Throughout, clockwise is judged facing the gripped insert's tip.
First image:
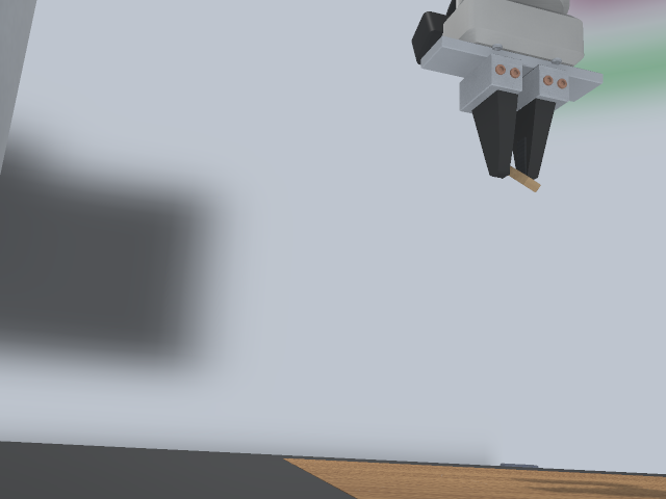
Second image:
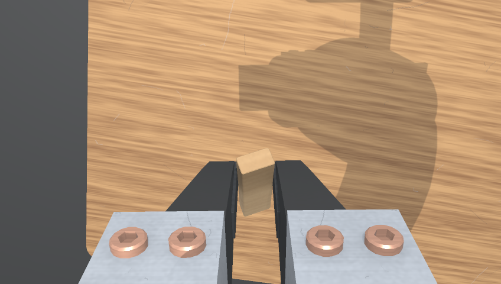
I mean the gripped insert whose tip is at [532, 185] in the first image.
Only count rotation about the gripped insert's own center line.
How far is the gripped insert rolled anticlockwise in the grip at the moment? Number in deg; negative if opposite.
-19
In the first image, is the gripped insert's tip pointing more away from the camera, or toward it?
Toward
